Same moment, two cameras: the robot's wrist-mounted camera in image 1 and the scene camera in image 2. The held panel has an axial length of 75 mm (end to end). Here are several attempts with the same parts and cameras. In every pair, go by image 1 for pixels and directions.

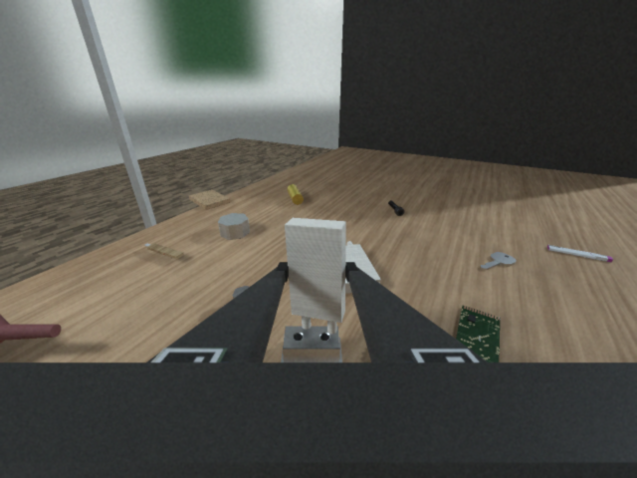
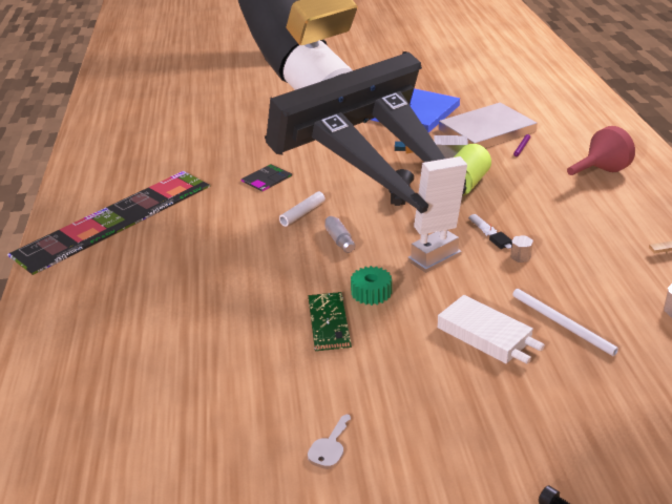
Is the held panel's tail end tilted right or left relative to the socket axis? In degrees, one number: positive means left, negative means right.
2
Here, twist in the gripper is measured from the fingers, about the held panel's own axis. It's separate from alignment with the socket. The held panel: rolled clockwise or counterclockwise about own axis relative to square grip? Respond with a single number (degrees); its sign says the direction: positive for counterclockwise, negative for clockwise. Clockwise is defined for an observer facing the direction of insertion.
-16
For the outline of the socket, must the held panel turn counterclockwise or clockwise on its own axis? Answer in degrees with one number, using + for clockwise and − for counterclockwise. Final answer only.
-16
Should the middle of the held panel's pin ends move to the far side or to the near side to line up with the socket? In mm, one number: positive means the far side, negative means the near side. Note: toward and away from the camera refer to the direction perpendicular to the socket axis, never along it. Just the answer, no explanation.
-3

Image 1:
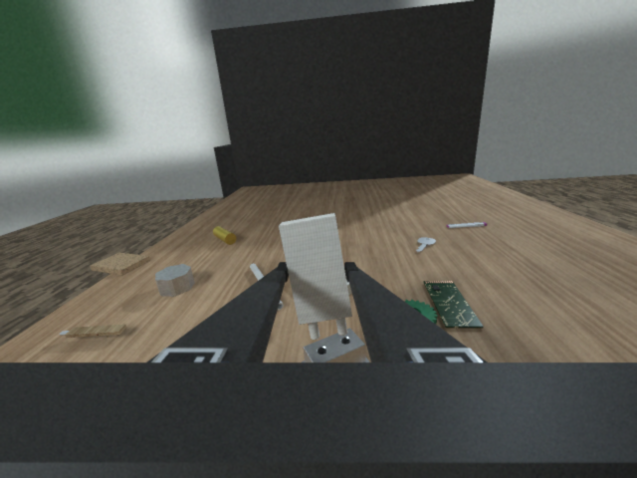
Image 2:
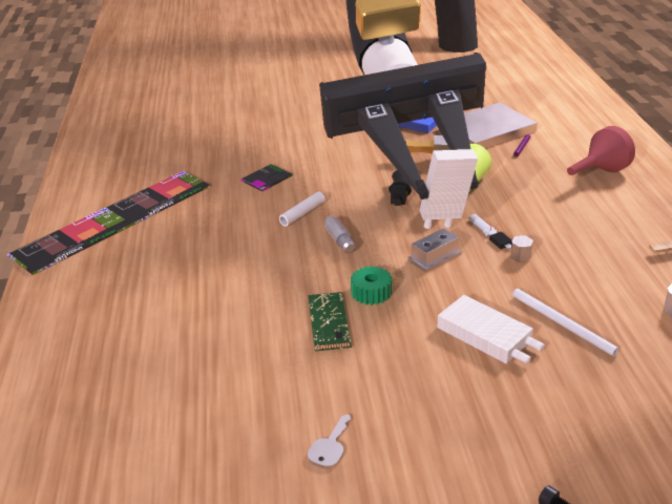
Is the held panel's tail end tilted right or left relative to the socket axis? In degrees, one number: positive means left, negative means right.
6
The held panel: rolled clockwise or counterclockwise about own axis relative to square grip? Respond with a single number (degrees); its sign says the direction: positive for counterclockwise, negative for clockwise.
-2
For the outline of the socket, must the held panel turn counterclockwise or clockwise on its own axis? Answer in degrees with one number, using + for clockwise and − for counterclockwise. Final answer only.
-26
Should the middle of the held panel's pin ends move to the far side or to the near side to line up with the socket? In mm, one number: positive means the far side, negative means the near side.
3

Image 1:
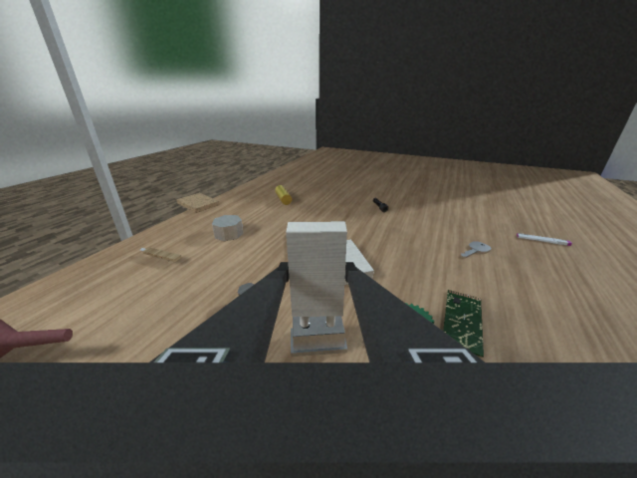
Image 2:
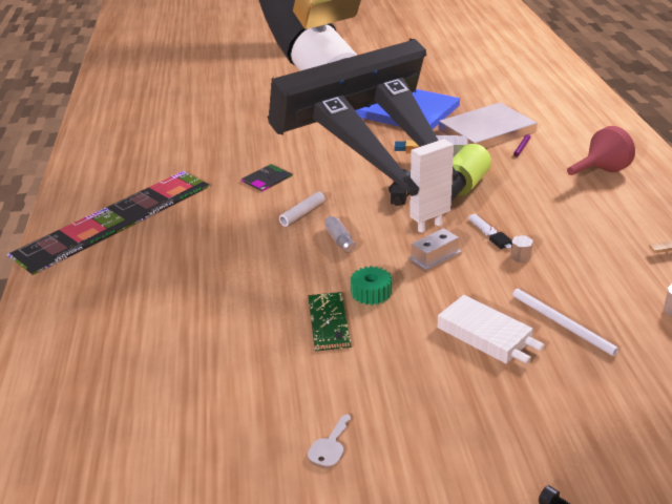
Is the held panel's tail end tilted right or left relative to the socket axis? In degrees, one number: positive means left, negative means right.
1
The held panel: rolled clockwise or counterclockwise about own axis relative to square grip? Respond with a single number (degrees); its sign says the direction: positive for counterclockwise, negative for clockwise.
0
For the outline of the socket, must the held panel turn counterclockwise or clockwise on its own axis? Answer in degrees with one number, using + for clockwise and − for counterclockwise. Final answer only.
-5
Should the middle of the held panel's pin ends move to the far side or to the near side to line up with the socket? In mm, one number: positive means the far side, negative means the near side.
8

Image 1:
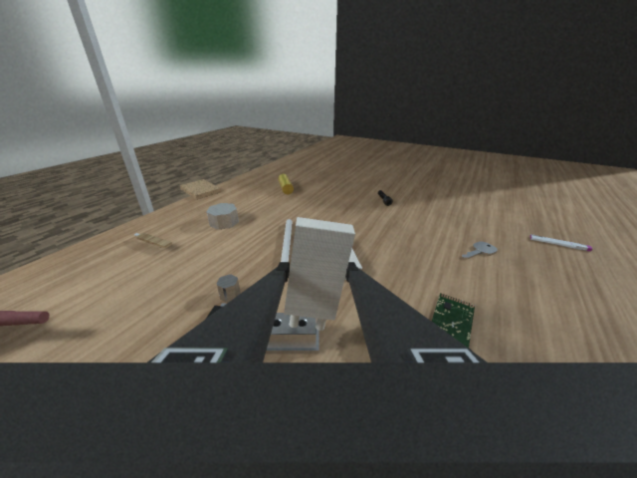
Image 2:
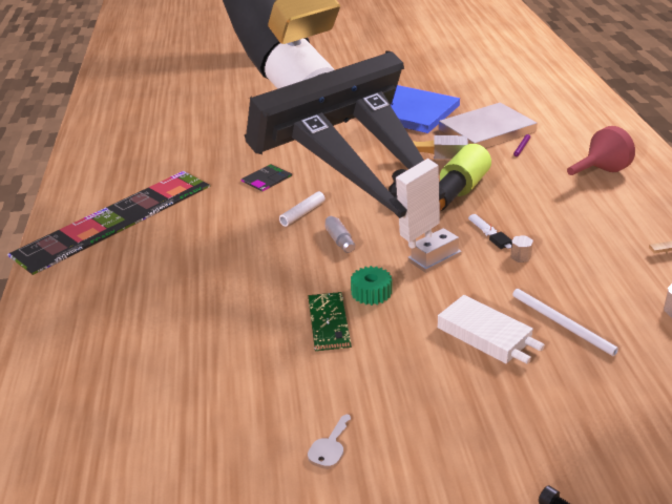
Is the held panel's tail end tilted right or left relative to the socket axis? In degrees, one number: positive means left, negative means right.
-9
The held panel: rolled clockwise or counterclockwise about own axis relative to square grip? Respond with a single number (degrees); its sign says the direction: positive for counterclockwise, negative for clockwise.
0
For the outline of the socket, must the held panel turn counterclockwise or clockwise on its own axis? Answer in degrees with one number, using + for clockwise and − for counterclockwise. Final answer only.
0
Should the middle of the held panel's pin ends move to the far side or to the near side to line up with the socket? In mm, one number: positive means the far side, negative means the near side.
6

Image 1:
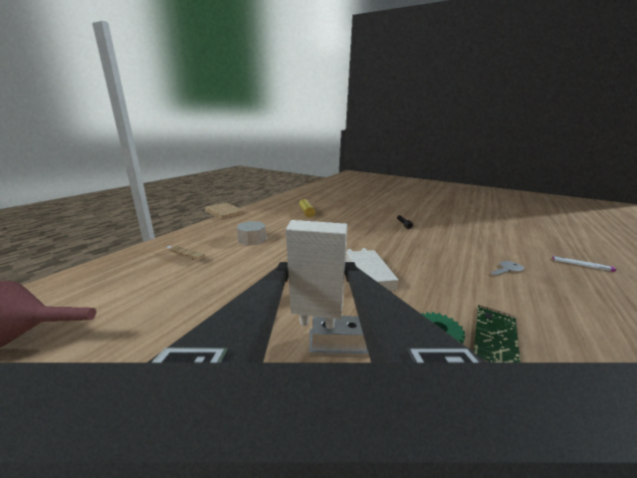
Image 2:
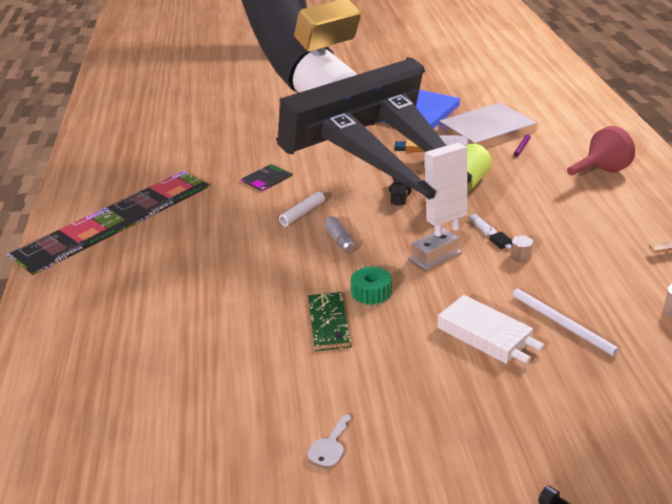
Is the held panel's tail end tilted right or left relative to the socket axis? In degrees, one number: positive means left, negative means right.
1
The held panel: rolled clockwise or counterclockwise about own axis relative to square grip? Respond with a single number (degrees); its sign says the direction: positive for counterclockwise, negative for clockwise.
-9
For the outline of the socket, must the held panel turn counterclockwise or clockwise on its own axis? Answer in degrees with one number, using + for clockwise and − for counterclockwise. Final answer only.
-9
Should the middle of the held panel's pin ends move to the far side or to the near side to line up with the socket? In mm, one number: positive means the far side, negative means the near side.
3

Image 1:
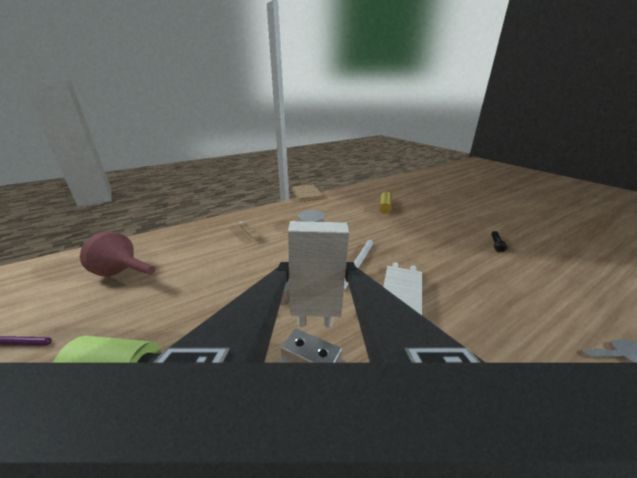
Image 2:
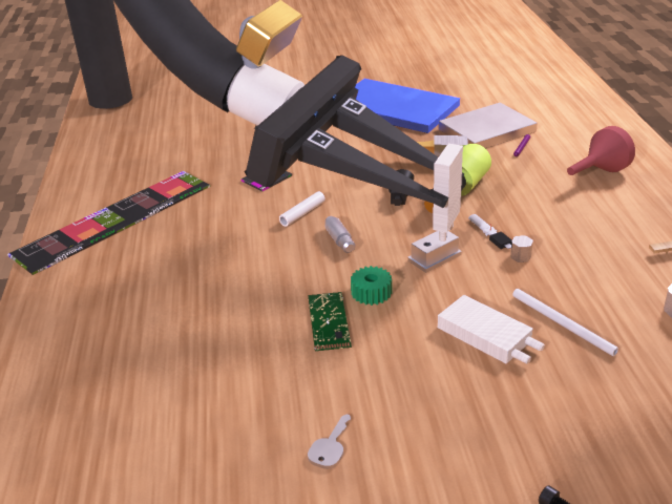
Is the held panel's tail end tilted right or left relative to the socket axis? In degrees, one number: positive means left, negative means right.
-2
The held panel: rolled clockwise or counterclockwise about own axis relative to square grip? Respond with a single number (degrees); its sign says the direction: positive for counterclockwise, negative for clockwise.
0
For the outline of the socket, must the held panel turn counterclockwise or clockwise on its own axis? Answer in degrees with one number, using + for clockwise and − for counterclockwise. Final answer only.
28
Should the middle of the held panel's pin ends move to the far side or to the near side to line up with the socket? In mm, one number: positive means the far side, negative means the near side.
-10
